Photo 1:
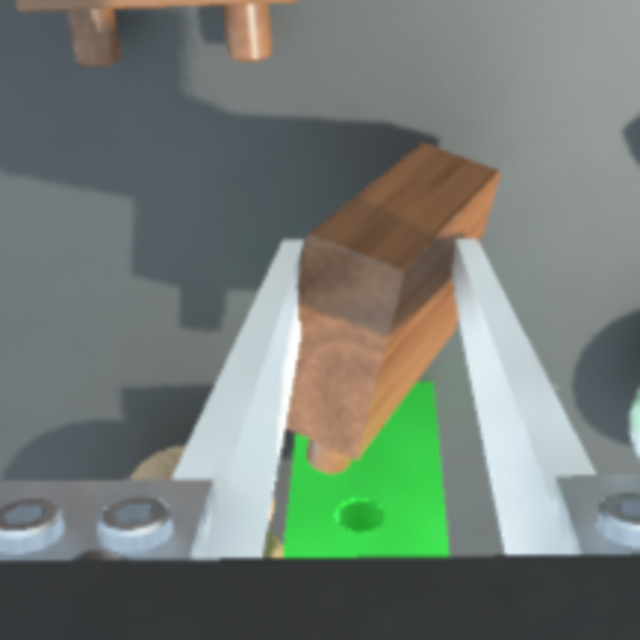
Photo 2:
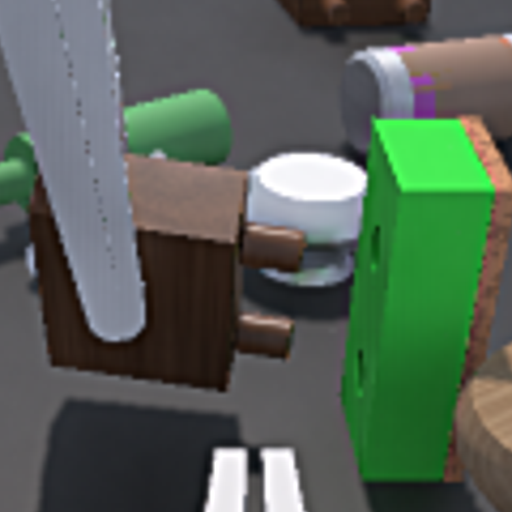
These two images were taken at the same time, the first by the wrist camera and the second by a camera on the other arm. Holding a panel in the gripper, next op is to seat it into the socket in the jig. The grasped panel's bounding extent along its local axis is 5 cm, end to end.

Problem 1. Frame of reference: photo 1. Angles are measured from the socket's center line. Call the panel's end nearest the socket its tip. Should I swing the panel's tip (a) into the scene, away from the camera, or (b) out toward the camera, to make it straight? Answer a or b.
b
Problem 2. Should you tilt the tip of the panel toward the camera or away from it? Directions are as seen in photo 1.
toward
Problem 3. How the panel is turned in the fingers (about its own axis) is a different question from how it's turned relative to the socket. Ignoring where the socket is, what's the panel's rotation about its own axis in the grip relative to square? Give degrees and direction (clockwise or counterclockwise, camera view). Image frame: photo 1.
24° clockwise
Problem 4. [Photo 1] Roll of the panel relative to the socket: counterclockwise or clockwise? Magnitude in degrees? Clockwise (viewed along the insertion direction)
24 degrees clockwise
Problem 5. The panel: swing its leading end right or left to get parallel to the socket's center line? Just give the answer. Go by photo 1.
right
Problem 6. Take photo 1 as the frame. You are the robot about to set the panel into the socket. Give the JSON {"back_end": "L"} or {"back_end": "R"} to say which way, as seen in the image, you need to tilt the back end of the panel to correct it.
{"back_end": "L"}
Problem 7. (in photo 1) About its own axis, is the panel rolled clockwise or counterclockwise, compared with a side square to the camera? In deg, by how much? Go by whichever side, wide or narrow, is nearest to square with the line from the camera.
16 degrees clockwise
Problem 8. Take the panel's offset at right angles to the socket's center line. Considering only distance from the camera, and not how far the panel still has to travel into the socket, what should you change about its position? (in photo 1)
Move it farther from the camera
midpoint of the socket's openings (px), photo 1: [360, 467]
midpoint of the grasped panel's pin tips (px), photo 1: [359, 420]
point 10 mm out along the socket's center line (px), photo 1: [359, 428]
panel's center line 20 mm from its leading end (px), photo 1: [379, 338]
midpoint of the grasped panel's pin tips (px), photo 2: [297, 298]
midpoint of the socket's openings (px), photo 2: [367, 312]
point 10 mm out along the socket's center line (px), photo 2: [317, 312]
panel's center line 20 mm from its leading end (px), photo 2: [196, 283]
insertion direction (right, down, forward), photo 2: [0.99, -0.01, 0.12]
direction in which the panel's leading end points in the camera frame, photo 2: [0.99, 0.15, -0.02]
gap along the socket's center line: 14.4 mm
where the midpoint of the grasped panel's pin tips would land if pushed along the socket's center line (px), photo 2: [369, 299]
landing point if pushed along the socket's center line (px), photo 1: [360, 477]
